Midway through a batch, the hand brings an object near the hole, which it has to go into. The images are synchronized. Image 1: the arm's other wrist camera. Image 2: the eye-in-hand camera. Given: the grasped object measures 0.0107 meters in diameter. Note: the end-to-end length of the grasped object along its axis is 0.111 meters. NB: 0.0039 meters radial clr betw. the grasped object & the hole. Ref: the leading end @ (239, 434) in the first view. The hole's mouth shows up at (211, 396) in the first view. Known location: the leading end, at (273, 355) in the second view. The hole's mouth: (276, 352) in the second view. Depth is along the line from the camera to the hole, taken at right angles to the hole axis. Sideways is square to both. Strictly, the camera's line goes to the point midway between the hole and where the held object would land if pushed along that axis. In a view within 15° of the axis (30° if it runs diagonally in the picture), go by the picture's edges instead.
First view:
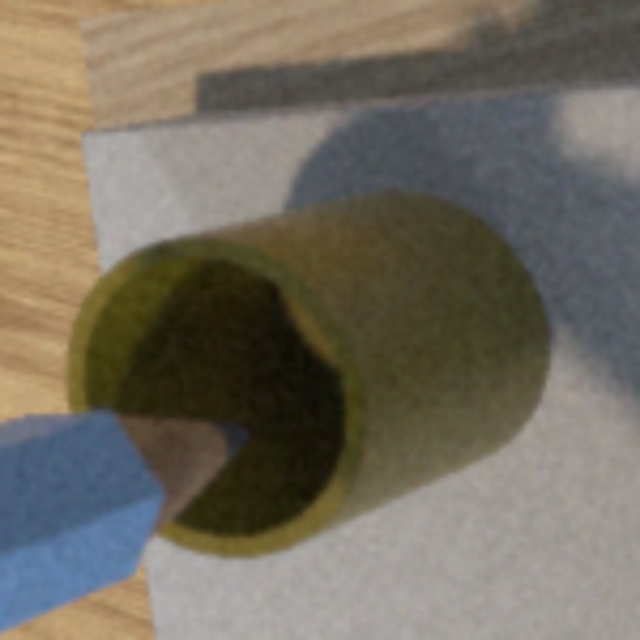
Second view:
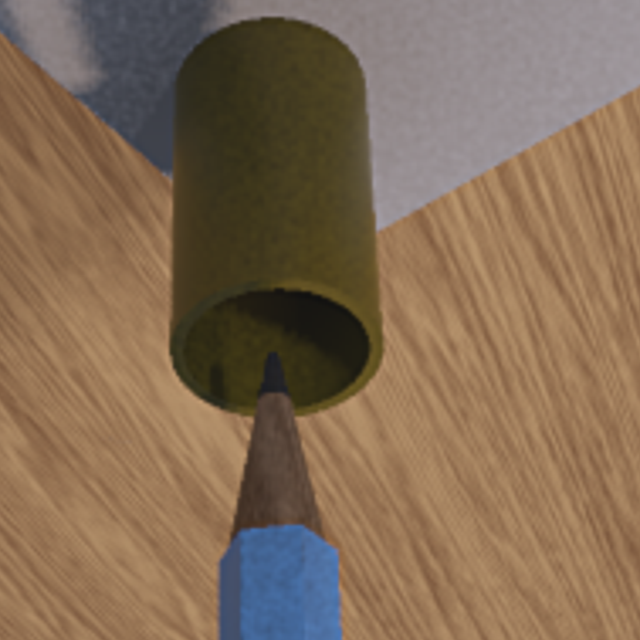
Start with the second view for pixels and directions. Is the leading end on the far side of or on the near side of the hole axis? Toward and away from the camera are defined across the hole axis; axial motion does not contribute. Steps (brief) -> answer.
The second view: leading end at (273, 355), hole at (276, 352)
The first view: leading end at (239, 434), hole at (211, 396)
Let g be the gap along the axis, d the offset away from the second view's camera, and s the offset to the right in the second view
s ≈ -0.4 mm
In the second view it looks 0.3 mm out along the axis: 0.76 g + 0.65 d = 0.3
In the first view it looks 2.8 mm across the axis (down is positive): -0.8 d + 0.6 s = 2.8
Solving: g = 3.6 mm, d = -3.8 mm
Answer: Near side
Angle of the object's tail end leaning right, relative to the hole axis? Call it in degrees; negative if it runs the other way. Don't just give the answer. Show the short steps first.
Leading end at (273, 355)
20 mm back along its center line: (277, 526)
If it were straight, that would be at (277, 526)
The difference has a component of 0.0 px right
At about 11.08 px/mm, that's 0.0 / 11.08 = 0.0 mm
Its tail end leans asin(0.0 / 20) = 0° that way
Answer: 0
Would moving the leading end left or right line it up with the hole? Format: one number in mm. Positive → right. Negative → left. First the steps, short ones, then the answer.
Leading end at (273, 355), hole at (276, 352)
Gap along the axis ≈ 3.6 mm
Pushed straight in, it lands at (272, 327)
Its miss has a component of 3.8 px left
Scale that way ≈ 10.17 px/mm
Offset = 3.8 / 10.17 = 0.4 mm
Answer: 0.4
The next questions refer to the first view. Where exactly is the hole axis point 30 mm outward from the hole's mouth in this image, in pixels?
(1, 467)
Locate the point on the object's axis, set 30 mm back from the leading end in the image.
(27, 512)
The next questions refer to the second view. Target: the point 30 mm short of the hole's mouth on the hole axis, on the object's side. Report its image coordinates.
(283, 609)
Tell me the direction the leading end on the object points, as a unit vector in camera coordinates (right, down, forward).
[-0.01, -0.85, 0.53]
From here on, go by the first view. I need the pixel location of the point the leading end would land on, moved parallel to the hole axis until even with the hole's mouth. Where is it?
(261, 425)
